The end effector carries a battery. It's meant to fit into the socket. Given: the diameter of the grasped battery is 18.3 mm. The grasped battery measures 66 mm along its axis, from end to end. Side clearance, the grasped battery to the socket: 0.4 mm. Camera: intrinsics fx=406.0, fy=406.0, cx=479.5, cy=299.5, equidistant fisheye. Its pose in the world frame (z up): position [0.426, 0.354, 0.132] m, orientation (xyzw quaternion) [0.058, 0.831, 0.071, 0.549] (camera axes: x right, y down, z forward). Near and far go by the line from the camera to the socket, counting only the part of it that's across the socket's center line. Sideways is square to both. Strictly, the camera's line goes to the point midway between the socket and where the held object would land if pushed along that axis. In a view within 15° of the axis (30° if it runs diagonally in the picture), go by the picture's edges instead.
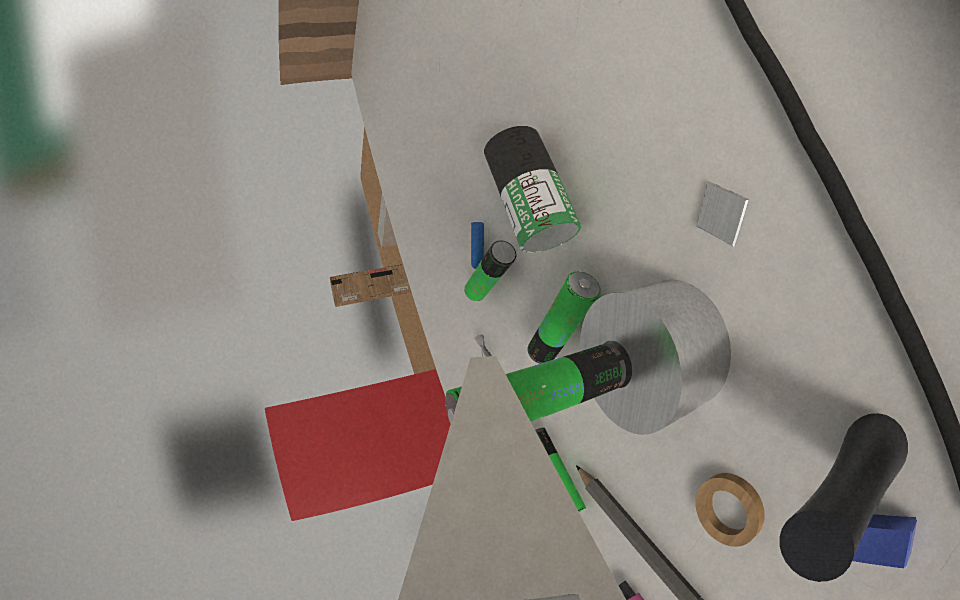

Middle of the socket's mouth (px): (615, 364)
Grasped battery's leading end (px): (610, 365)
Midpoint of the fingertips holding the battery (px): (485, 392)
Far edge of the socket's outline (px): (601, 369)
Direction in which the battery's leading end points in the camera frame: [0.90, -0.18, 0.39]
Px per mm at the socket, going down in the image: 2.6
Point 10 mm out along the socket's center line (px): (595, 371)
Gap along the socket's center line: 1.1 mm
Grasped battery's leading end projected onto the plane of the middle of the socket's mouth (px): (612, 365)
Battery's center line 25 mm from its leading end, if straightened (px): (558, 384)
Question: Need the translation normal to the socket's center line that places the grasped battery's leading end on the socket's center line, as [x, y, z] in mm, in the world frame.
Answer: [-1.4, -0.5, 0.0]
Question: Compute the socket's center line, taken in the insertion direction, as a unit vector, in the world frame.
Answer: [0.00, 0.00, -1.00]
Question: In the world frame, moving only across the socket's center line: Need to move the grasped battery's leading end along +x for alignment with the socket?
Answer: No
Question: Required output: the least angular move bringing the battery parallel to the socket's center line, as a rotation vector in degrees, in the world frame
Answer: [0, 0, 0]
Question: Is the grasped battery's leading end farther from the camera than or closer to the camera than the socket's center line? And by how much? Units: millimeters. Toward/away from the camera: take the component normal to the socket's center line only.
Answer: 1.5 mm farther
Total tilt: 0°
